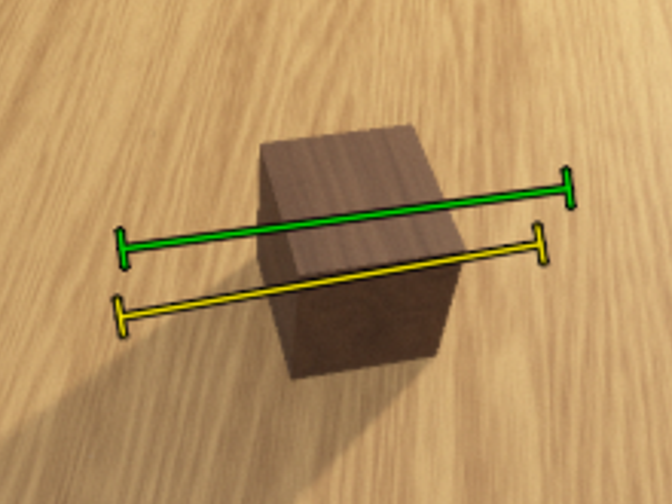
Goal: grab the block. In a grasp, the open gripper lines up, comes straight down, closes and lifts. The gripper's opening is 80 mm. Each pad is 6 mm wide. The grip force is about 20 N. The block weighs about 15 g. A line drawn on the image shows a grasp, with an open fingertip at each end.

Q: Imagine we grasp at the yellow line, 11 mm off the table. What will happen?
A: It's held firmly, and lifts cleanly.
